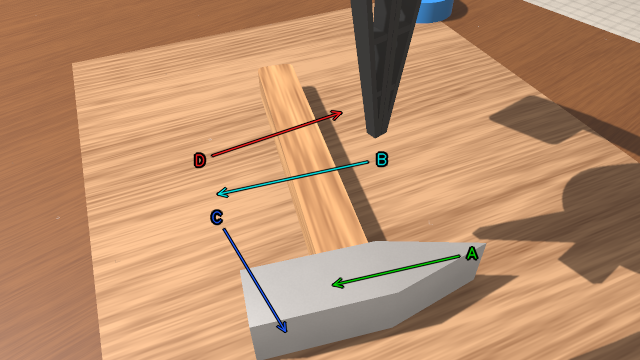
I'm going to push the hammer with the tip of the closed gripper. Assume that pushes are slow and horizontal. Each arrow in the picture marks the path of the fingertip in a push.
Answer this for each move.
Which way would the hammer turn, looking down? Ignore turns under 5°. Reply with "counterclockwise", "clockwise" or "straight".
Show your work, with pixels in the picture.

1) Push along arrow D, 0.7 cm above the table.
Center of mass: (340, 275)
Path: (212, 155) to (340, 112)
Looking along the push, its line passes 11.8 cm left of the center of mass.
Pushing on the left turns it clockwise.
Answer: clockwise
